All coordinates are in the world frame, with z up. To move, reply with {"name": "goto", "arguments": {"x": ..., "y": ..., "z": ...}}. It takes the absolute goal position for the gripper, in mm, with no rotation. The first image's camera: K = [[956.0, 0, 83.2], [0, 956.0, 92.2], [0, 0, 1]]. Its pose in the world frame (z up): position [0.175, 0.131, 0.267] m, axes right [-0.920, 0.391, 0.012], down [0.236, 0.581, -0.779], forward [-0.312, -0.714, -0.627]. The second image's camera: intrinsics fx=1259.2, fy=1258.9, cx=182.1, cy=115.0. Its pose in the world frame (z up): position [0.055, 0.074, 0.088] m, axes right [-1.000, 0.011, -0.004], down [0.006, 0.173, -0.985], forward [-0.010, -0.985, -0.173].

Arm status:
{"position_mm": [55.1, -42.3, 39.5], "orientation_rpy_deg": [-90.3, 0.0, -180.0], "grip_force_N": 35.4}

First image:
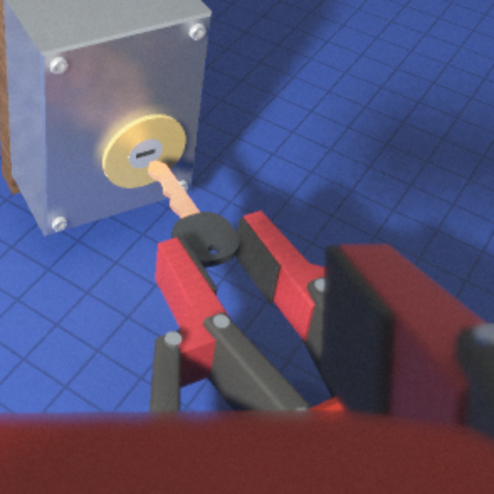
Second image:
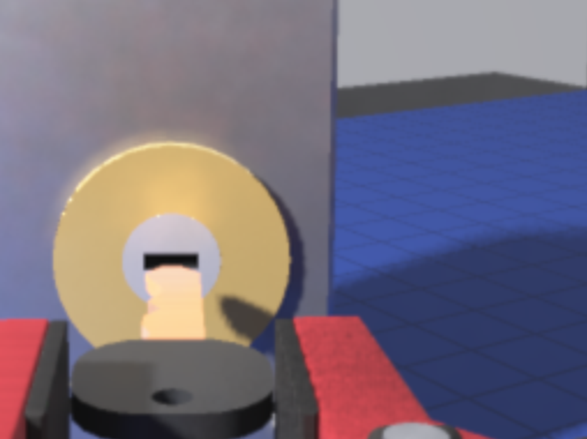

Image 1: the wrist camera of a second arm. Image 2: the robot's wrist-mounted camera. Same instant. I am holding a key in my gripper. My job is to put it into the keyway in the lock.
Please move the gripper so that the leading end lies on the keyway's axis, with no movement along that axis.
{"name": "goto", "arguments": {"x": 55.1, "y": -42.3, "z": 39.6}}
